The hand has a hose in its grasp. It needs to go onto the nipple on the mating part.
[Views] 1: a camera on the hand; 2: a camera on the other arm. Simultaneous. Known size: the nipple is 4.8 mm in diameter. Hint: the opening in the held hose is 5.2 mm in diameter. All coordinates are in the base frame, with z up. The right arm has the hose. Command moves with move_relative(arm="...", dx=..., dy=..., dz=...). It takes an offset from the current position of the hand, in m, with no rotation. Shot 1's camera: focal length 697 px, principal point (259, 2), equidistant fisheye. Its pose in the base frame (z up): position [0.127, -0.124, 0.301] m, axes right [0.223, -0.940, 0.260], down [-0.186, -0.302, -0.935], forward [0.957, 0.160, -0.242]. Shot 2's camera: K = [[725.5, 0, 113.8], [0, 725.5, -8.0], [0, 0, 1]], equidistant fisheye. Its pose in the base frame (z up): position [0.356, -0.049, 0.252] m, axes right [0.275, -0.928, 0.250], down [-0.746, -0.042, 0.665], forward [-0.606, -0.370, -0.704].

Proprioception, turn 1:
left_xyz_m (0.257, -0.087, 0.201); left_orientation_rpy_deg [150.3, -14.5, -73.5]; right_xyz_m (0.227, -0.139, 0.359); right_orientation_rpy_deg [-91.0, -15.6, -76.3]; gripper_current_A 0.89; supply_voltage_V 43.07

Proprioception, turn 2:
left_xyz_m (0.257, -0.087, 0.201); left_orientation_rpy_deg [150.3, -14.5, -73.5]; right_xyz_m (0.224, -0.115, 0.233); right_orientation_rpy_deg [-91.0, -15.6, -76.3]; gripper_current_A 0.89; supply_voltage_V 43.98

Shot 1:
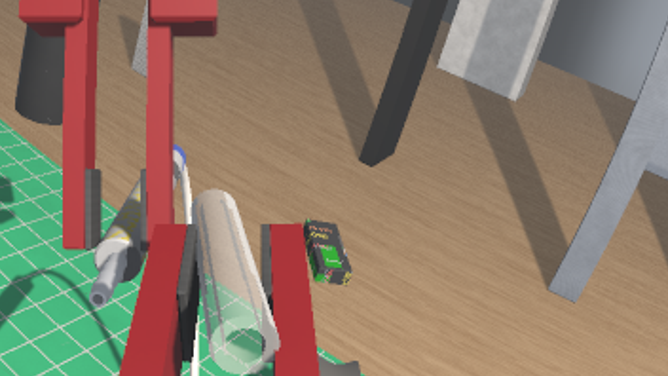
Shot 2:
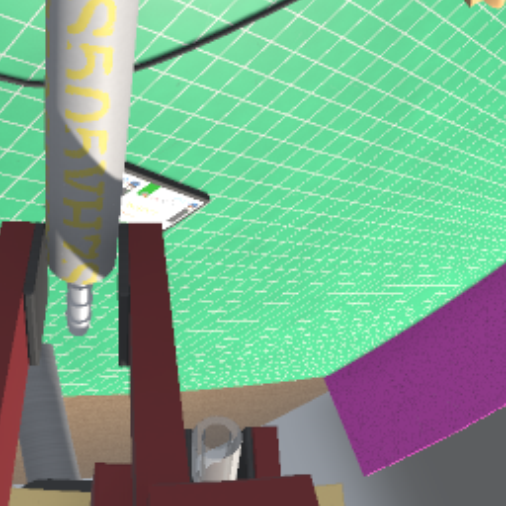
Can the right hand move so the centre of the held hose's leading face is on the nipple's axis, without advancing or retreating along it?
move_relative(arm="right", dx=-0.009, dy=0.016, dz=-0.026)
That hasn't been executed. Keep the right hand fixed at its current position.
move_relative(arm="right", dx=0.000, dy=0.000, dz=0.000)
